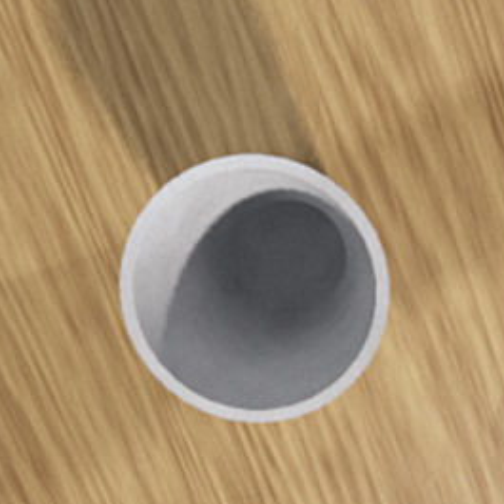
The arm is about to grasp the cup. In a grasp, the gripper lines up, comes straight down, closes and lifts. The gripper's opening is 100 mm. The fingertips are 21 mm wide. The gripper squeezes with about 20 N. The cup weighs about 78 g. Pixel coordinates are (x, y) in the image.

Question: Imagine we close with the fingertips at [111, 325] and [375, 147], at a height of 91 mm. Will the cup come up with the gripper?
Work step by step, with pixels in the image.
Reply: Way in: clear.
The fingers overlap it by 22 mm from their tips.
Width at the pads: 74 mm
Once gripped, the pads press on it about 10° from head-on.
Weight: about 78 g
Center of mass: [277, 270], 16 mm horizontally from the middle of where it's gripped
The pads can hold that.
Answer: Yes
